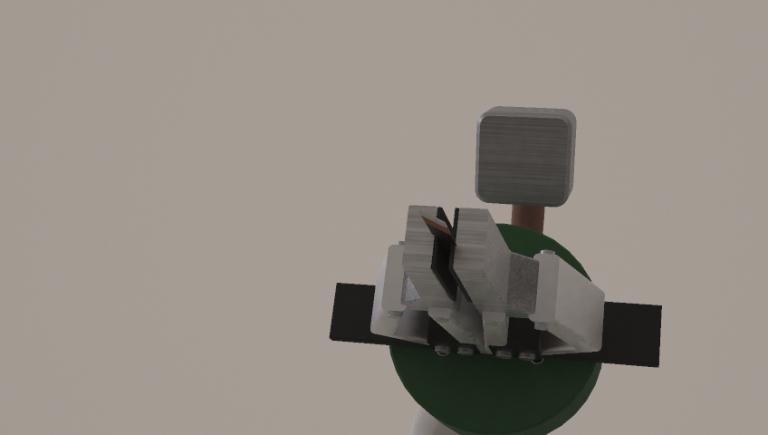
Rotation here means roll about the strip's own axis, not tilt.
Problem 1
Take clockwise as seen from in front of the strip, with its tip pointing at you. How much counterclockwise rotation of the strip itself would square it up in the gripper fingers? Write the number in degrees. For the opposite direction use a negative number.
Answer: +23
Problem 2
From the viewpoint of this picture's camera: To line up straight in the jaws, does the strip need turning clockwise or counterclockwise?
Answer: counterclockwise
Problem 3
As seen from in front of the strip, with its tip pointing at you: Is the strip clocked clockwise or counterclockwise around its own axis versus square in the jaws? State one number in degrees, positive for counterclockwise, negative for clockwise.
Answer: -23
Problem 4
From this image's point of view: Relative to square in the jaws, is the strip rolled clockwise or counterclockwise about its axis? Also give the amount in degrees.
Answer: 23° clockwise
